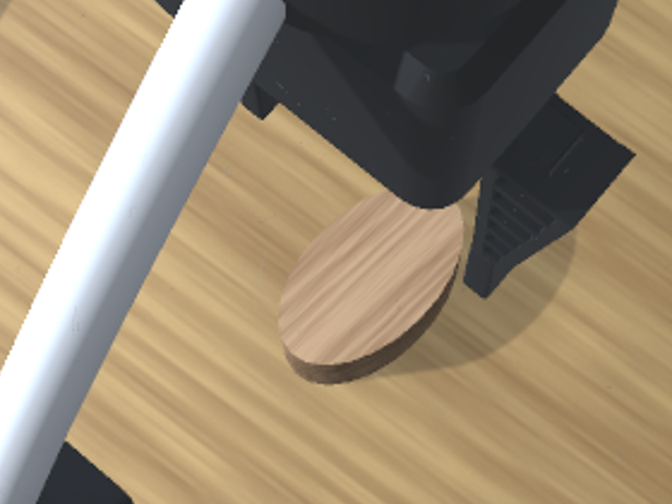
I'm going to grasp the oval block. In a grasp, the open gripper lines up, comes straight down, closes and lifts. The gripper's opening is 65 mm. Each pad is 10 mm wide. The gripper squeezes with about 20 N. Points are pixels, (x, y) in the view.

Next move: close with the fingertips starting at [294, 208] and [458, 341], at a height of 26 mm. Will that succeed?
Yes.
